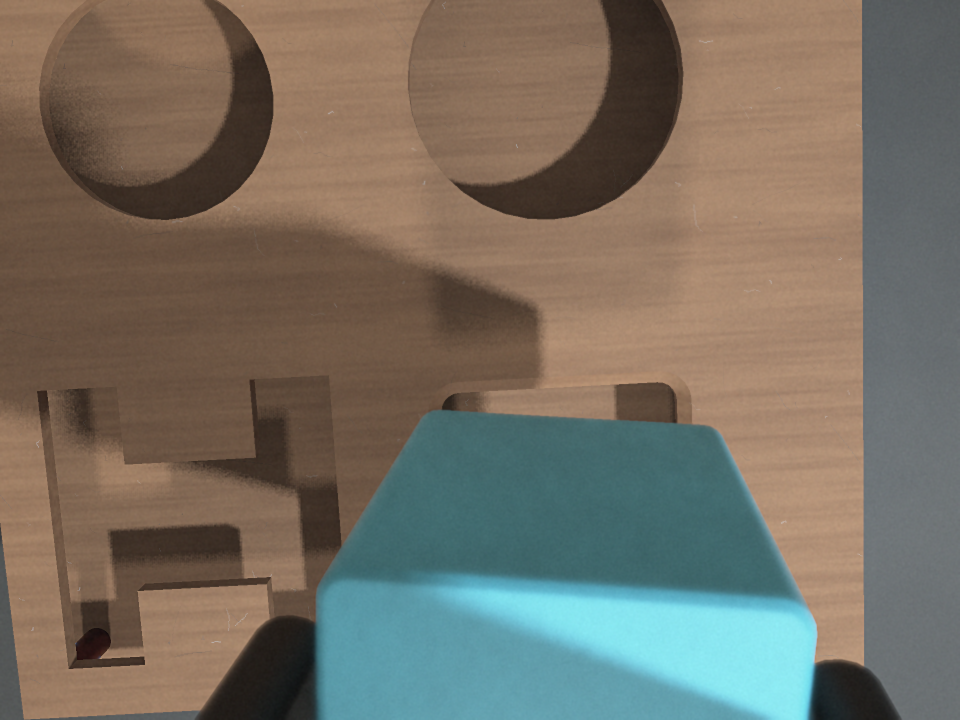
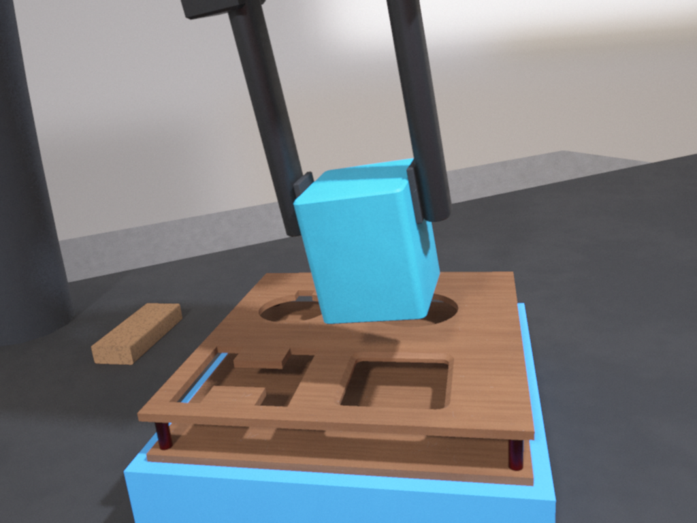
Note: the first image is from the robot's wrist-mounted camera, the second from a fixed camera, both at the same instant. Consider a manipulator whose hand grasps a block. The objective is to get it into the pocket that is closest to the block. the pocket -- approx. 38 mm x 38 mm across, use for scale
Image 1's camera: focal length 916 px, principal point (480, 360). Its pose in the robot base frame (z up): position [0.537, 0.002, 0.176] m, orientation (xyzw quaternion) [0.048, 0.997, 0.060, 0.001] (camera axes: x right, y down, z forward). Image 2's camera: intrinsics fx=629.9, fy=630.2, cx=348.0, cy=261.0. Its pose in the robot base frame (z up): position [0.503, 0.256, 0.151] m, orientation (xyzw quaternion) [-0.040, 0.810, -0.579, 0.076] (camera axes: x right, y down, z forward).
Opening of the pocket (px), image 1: (564, 505)
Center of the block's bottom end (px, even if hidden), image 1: (562, 557)
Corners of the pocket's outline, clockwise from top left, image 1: (439, 395), (678, 382), (684, 611), (453, 624)
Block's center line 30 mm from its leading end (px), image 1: (555, 691)
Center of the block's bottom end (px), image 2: (384, 297)
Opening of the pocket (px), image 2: (396, 377)
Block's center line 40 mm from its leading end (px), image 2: (362, 195)
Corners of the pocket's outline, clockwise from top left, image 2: (356, 353), (449, 355), (444, 406), (337, 402)
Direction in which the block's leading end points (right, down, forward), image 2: [0.21, 0.90, 0.37]
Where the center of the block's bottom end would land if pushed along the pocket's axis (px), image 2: (389, 374)
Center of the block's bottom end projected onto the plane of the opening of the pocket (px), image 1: (544, 491)

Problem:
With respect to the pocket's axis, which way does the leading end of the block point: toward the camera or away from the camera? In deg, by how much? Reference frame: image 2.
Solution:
Away, 4.0 degrees

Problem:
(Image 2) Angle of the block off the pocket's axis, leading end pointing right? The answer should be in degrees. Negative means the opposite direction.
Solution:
7.5

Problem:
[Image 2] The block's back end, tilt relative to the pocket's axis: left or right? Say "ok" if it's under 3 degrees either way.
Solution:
Left

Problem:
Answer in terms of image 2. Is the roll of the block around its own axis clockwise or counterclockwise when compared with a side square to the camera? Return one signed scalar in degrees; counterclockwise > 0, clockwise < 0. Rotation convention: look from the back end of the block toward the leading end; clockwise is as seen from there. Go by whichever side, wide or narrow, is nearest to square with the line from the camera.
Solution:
-17.9

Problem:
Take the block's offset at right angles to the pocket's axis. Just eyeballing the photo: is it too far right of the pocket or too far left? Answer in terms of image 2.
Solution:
It's too far left.

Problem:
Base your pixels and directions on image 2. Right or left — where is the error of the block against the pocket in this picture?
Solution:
Left

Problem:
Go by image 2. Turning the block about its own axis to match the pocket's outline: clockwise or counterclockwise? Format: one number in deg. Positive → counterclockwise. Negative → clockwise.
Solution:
4.9

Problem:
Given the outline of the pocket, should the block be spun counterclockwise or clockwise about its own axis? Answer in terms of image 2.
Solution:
Counterclockwise

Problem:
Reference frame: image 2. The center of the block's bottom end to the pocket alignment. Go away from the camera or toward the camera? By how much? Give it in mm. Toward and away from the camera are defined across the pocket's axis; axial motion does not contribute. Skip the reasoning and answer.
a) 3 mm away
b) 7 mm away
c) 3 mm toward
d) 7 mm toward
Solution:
c

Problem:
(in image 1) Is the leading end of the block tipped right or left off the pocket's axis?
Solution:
Right
